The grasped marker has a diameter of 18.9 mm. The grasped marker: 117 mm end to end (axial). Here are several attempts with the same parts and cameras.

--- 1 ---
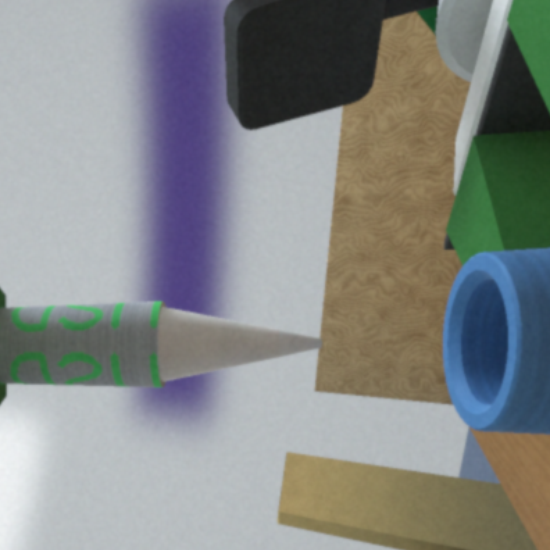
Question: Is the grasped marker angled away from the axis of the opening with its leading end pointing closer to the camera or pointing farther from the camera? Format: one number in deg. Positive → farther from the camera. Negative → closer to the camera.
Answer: 0
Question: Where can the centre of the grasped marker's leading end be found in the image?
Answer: (321, 343)
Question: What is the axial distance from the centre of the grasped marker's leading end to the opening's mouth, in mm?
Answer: 20.9

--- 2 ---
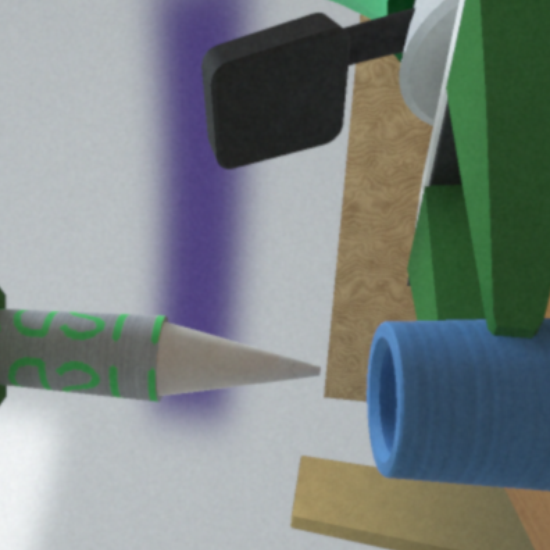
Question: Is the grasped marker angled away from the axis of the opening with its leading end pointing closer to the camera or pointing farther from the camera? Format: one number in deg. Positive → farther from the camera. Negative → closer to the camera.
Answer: 2
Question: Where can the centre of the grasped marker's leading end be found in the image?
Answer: (319, 371)
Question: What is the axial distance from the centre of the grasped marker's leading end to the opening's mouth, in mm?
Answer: 10.2

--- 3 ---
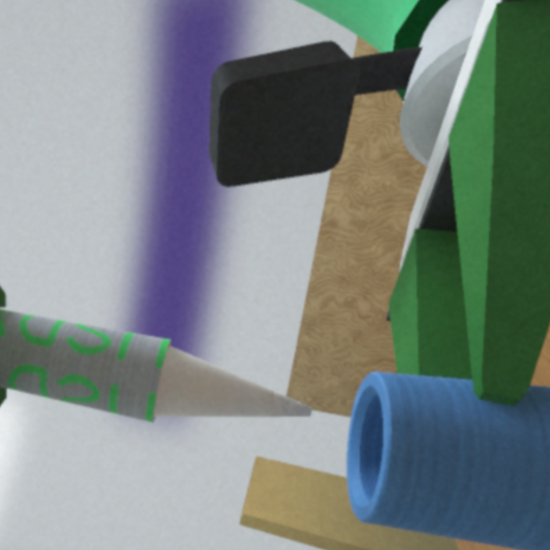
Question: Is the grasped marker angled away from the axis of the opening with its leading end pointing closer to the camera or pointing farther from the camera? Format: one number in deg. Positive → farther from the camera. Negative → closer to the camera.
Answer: 3
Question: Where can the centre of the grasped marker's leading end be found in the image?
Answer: (310, 412)
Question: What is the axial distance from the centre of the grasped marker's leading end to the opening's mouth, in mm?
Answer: 9.5

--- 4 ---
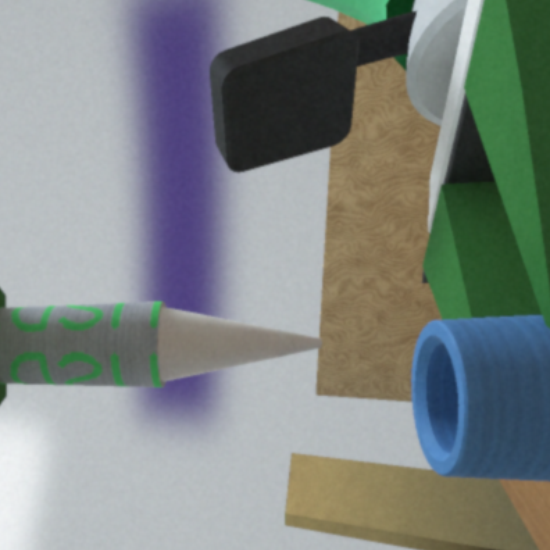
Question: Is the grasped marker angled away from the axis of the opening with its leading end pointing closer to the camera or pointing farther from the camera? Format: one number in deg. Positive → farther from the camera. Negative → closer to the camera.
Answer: 0
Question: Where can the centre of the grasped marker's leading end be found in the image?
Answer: (321, 343)
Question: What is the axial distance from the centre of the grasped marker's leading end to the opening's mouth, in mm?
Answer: 18.7

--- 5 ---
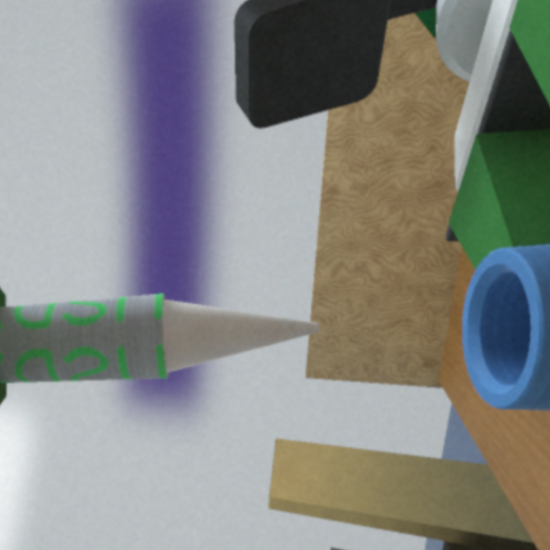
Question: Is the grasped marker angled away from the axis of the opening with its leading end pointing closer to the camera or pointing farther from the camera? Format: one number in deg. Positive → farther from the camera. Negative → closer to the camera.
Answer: 2
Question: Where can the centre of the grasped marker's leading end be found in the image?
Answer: (318, 327)
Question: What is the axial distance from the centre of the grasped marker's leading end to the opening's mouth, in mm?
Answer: 28.1

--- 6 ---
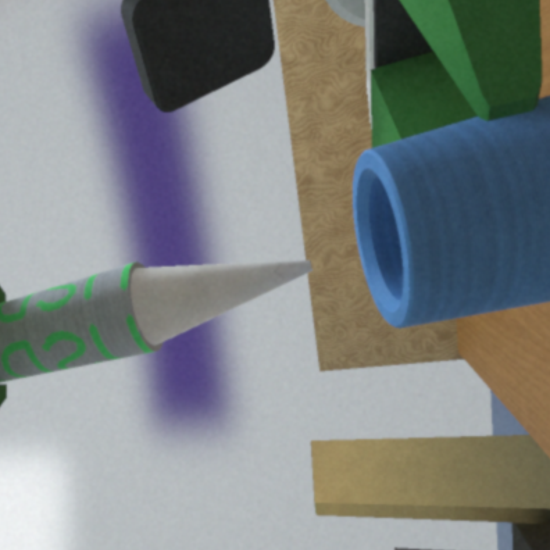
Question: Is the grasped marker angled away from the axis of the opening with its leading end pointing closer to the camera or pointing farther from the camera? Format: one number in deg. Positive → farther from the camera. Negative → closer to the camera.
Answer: -10
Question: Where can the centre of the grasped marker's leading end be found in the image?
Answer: (311, 265)
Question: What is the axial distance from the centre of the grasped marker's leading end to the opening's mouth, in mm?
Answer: 9.6

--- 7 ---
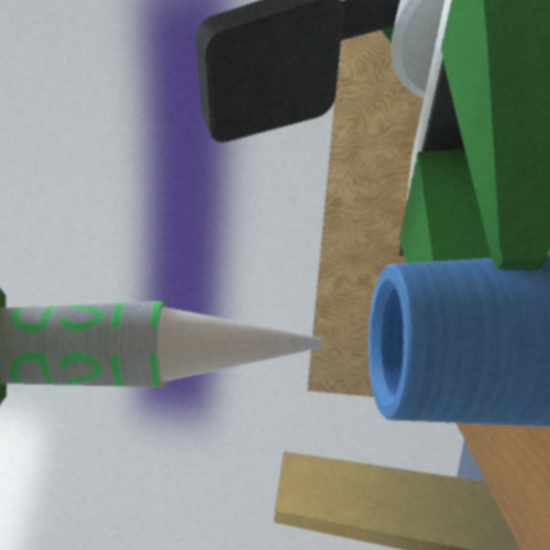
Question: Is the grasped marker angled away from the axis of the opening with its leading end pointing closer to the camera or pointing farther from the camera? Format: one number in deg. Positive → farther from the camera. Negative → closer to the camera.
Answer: 0
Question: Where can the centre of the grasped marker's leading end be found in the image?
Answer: (321, 343)
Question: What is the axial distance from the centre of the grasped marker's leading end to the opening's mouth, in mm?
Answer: 10.6

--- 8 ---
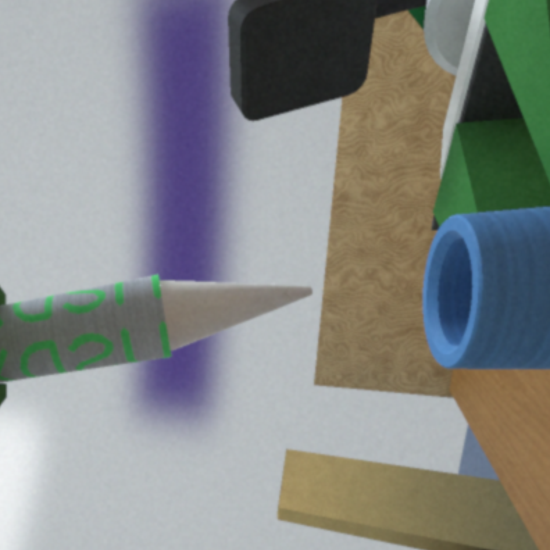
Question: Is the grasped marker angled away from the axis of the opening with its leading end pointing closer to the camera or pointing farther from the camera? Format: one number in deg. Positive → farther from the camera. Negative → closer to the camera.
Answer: 7
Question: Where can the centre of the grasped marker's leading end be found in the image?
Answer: (311, 290)
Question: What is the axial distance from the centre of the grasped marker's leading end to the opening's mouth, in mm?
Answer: 22.8
